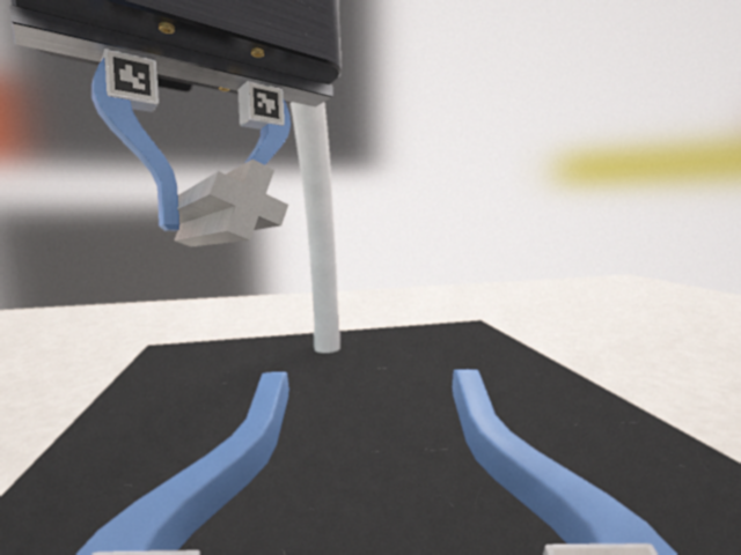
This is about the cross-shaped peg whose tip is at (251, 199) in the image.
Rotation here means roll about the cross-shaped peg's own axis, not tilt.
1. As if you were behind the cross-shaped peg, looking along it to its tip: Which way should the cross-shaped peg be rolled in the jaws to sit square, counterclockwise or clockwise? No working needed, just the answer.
Clockwise
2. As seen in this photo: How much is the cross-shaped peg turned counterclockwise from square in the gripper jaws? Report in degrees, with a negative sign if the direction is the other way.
-22
